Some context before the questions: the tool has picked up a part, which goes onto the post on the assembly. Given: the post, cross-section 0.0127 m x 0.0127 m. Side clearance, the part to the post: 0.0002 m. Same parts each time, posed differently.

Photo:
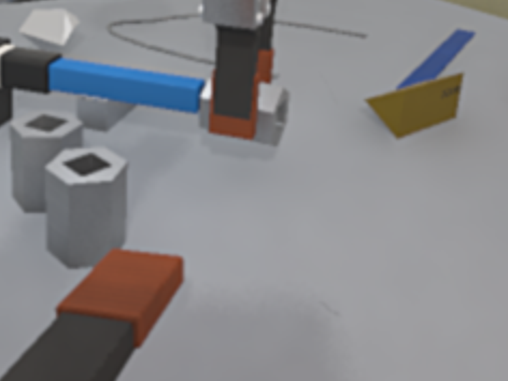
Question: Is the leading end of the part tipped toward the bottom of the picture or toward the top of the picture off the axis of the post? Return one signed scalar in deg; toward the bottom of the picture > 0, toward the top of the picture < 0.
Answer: -3
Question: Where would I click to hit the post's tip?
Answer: (201, 96)
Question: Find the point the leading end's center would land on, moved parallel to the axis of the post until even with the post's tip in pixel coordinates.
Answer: (201, 100)
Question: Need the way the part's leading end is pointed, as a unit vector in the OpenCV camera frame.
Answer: [-0.92, -0.16, 0.37]
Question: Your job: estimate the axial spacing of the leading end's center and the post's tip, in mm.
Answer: 4 mm

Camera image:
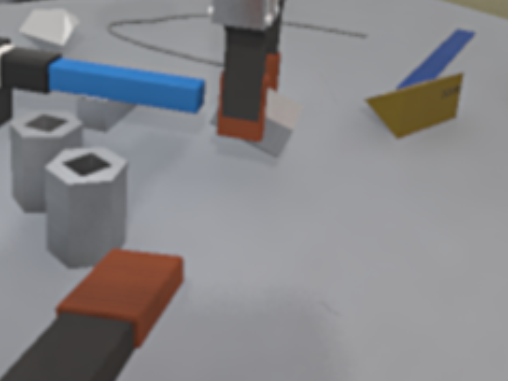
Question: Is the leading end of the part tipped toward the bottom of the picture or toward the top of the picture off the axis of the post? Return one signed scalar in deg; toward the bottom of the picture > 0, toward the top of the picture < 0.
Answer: -18
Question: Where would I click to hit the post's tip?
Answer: (201, 96)
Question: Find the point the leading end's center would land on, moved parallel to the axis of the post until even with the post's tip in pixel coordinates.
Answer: (201, 94)
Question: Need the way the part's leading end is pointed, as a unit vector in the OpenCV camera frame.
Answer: [-0.89, -0.44, 0.09]
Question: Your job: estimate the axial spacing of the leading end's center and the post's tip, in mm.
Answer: 10 mm

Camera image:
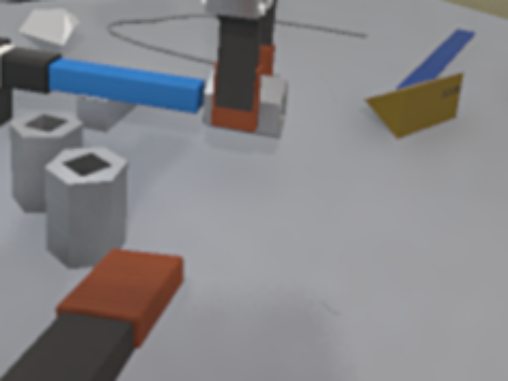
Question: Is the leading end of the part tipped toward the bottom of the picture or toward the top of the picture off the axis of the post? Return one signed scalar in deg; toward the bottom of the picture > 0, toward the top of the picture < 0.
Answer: 0
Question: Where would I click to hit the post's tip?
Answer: (201, 96)
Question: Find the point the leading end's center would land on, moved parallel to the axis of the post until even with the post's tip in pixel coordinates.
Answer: (201, 96)
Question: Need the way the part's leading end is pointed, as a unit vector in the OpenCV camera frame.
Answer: [-0.96, -0.12, 0.25]
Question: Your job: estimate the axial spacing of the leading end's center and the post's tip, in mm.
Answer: 4 mm
